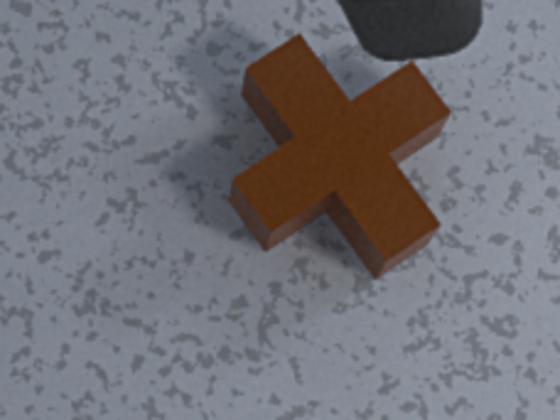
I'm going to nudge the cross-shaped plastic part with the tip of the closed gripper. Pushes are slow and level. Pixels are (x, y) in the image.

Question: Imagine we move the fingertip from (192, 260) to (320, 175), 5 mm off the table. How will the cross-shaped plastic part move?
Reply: It slides along with almost no turn.
